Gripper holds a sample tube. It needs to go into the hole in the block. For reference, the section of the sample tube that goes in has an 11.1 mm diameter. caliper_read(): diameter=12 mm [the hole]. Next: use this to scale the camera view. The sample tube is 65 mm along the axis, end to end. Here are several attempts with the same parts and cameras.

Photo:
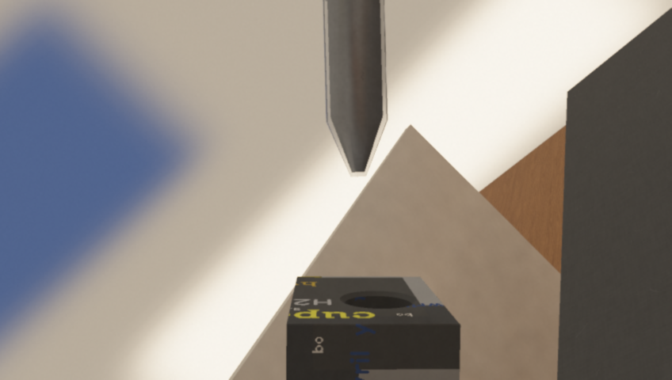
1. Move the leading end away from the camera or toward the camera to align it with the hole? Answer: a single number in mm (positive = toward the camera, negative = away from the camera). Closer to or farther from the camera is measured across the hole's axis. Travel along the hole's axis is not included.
3.3
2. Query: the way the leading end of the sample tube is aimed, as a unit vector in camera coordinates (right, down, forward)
[0.03, 1.00, 0.03]
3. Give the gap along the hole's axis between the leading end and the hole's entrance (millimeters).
21.4

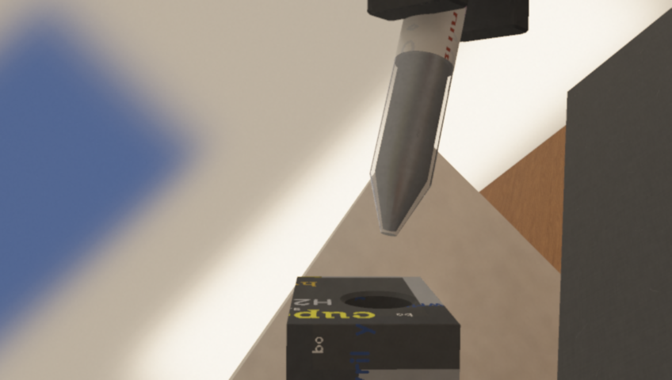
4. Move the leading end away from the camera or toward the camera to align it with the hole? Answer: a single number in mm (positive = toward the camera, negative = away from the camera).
-1.2
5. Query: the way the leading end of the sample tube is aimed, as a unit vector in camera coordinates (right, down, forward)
[-0.22, 0.95, -0.23]
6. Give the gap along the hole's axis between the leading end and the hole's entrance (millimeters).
11.6

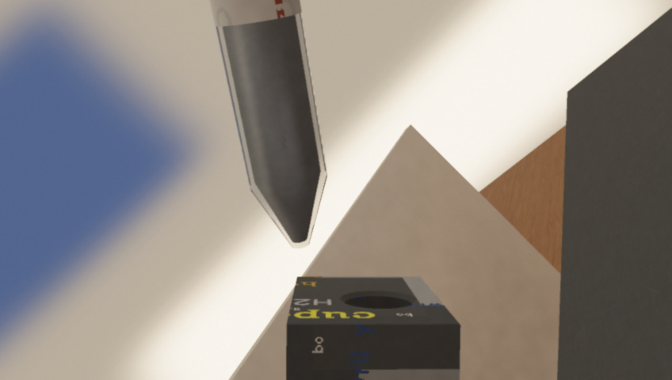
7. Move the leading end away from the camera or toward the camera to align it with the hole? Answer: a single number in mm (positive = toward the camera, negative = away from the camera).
-16.8
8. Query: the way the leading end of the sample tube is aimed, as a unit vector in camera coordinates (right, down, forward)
[0.15, 0.92, 0.35]
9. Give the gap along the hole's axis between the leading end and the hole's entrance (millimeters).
12.0

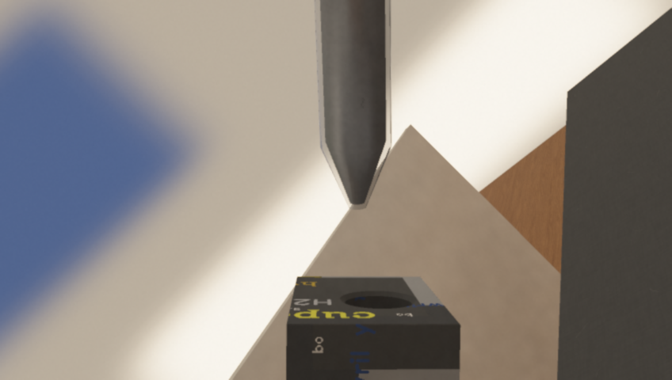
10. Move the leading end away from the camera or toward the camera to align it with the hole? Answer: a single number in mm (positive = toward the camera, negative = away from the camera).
-9.4
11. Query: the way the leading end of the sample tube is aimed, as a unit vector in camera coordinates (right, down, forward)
[0.03, 0.96, 0.27]
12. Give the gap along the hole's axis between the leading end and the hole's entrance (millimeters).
16.9

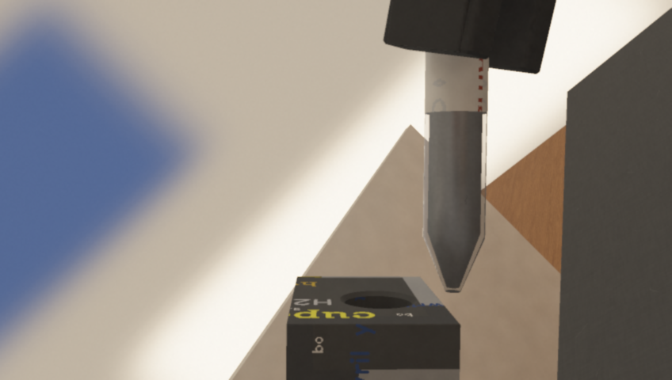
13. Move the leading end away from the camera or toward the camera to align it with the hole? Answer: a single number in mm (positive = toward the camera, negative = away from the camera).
5.8
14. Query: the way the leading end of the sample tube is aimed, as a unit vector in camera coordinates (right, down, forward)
[-0.01, 1.00, 0.05]
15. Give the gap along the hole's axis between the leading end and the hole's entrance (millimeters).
0.6

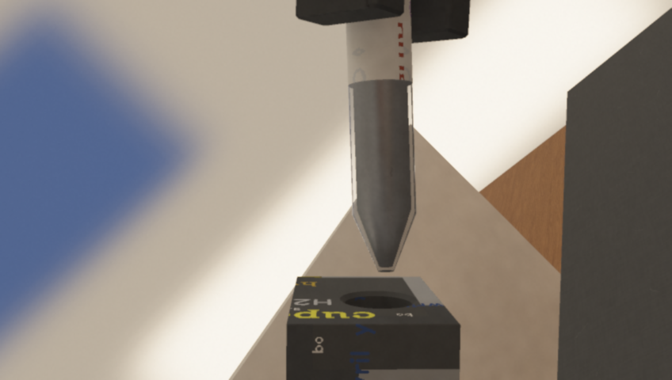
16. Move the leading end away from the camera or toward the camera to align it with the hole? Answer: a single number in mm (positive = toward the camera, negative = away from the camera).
-0.9
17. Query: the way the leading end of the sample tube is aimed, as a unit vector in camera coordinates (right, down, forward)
[0.03, 1.00, 0.02]
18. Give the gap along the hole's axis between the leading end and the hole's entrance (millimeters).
5.2

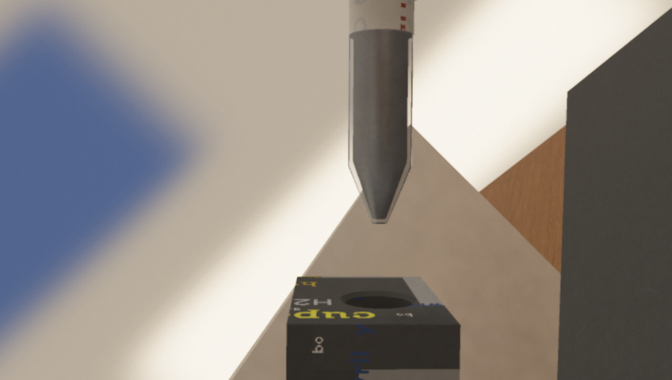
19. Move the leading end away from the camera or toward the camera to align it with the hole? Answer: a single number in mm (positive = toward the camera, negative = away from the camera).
0.0
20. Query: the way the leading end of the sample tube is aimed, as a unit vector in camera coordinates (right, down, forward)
[-0.01, 1.00, 0.05]
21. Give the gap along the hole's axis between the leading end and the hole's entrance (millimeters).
13.4

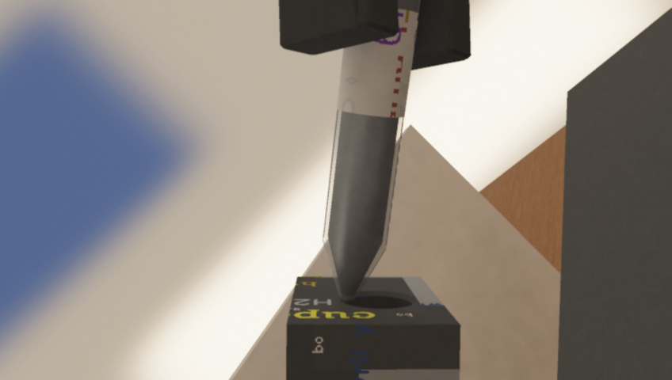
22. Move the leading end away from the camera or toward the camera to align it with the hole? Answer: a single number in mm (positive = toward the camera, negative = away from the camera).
-1.1
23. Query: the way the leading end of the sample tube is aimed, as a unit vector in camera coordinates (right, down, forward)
[-0.11, 0.97, 0.21]
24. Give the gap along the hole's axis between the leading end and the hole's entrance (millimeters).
0.4
